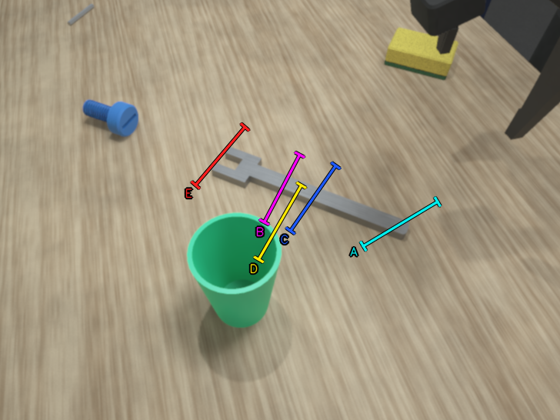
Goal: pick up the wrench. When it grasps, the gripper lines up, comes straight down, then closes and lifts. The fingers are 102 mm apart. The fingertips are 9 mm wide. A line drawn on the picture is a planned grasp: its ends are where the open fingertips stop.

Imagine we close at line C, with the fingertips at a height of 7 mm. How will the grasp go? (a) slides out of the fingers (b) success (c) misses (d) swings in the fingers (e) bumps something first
b
